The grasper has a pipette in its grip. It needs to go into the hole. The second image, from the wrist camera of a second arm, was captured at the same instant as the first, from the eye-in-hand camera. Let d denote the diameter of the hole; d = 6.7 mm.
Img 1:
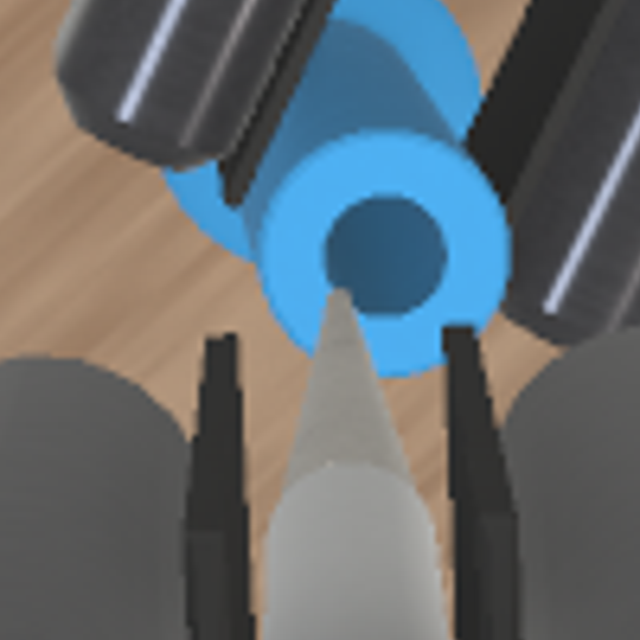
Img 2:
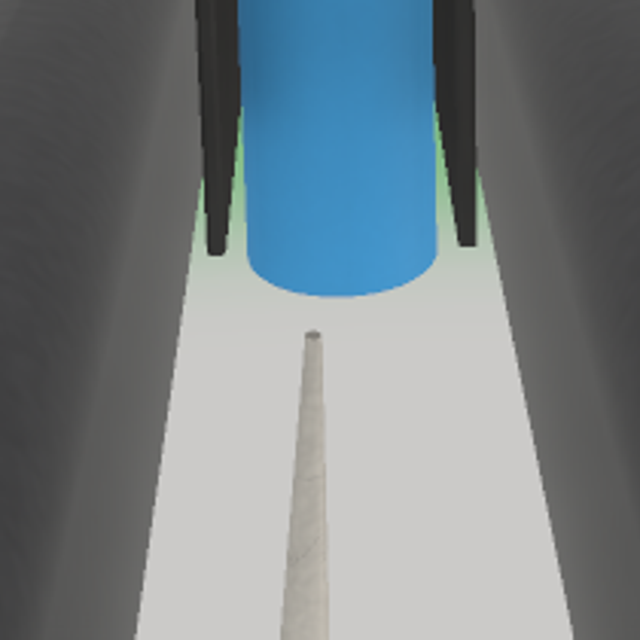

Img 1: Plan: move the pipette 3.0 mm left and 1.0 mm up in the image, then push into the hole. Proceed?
Not yet. That move goes the wrong way. Tilt the pipette's tail end 4° right, pivoting on its tip. Move the pipette 3.0 mm right and 1.0 mm up in the image. Then slide it straight in.
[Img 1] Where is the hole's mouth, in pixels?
[385, 256]
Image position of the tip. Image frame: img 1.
[338, 300]
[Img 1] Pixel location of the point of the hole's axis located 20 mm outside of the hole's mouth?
[419, 330]
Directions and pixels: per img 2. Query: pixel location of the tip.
[313, 335]
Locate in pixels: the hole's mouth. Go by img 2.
[342, 257]
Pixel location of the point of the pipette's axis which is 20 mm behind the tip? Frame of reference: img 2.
[306, 576]
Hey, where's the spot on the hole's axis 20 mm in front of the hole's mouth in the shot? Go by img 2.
[349, 511]
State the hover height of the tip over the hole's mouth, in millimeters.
7.0 mm
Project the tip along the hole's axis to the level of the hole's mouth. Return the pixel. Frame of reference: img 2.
[310, 246]
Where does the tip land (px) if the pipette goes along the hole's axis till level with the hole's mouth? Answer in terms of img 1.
[329, 276]
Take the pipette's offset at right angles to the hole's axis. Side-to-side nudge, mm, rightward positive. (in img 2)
2.3 mm
